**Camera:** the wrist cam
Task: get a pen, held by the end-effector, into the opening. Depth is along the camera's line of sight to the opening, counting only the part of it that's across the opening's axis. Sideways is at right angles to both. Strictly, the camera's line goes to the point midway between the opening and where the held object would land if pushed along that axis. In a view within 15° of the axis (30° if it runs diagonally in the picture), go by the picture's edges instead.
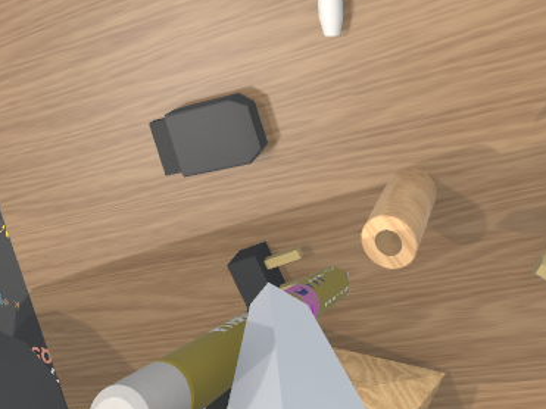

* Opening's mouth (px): (388, 242)
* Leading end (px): (347, 274)
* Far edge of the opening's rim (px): (383, 253)
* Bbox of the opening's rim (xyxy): [374, 229, 402, 255]
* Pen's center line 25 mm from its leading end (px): (326, 288)
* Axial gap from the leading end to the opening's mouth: 0.0370 m
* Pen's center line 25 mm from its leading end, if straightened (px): (320, 325)
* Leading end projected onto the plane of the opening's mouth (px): (376, 217)
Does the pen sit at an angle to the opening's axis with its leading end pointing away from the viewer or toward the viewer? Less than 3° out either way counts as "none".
Away
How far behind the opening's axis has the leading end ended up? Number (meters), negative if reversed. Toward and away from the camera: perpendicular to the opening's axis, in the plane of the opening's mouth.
-0.0059
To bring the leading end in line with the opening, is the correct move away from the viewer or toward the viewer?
Away
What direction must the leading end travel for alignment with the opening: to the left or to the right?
Right
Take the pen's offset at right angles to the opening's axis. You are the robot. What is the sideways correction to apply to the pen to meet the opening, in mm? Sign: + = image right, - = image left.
+6.5 mm
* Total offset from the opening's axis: 0.0088 m
